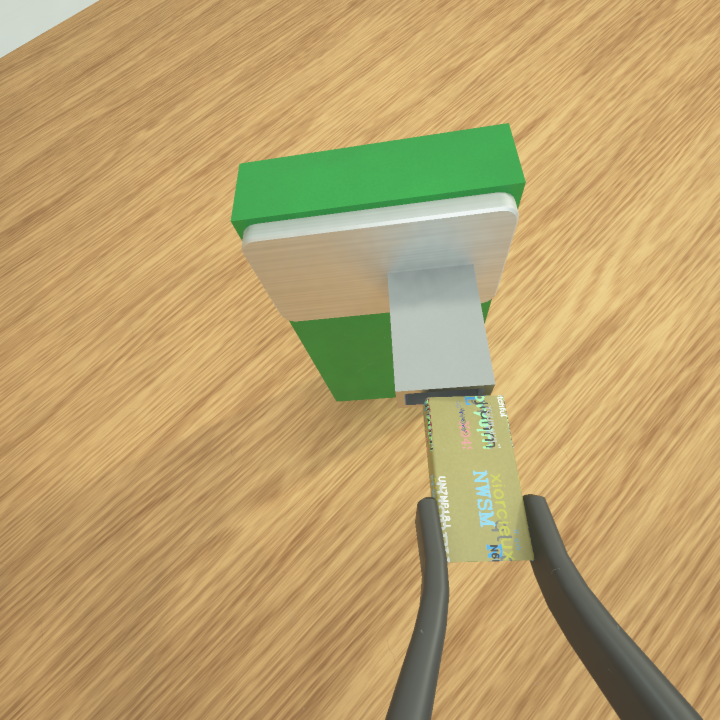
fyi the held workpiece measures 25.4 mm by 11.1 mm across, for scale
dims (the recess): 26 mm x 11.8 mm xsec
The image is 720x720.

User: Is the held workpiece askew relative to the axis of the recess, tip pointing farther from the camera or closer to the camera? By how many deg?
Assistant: 0°
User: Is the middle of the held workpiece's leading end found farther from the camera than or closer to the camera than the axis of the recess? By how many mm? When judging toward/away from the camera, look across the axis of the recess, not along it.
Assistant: 2.3 mm farther
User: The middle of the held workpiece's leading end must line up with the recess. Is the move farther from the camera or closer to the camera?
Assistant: Closer
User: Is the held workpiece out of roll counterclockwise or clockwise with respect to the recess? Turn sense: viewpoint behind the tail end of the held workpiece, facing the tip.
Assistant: Clockwise
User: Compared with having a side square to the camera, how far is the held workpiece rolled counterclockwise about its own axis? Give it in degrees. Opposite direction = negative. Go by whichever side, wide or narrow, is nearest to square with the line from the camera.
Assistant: -15
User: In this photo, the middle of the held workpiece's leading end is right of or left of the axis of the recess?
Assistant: Right
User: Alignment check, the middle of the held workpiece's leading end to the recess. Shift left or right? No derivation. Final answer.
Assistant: Left
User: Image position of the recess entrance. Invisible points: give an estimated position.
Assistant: x=443, y=397
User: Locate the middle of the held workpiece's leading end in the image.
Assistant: x=461, y=401
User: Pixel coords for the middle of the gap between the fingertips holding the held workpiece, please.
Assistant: x=476, y=505
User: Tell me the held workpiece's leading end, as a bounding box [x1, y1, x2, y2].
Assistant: [422, 394, 504, 408]
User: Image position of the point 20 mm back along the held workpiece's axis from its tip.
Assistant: x=469, y=461
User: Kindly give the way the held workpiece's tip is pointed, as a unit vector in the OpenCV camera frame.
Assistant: [-0.02, -0.91, 0.42]
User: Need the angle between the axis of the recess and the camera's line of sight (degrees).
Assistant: 70
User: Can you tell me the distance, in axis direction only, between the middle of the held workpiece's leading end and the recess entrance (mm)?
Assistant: 1.5
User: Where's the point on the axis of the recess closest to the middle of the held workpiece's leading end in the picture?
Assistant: x=443, y=401
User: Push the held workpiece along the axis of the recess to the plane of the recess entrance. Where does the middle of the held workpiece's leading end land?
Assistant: x=460, y=397
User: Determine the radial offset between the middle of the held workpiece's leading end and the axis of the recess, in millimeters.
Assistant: 6.3
